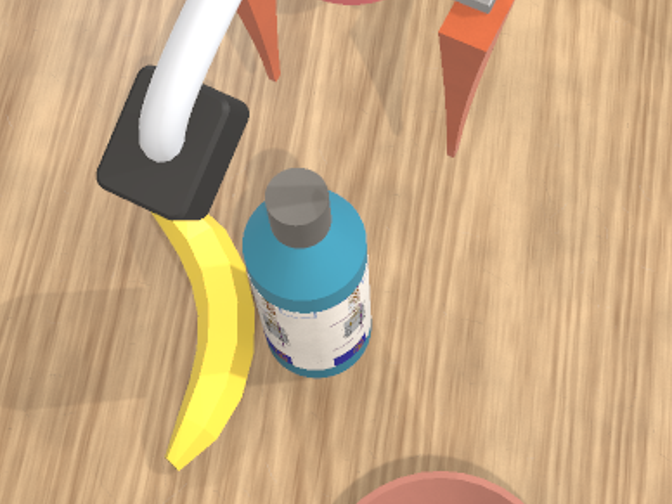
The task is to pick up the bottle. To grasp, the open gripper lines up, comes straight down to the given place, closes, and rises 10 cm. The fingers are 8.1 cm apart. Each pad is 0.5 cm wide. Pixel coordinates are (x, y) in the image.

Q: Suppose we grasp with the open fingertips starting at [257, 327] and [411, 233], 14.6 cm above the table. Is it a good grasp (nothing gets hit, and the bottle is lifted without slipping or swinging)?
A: No
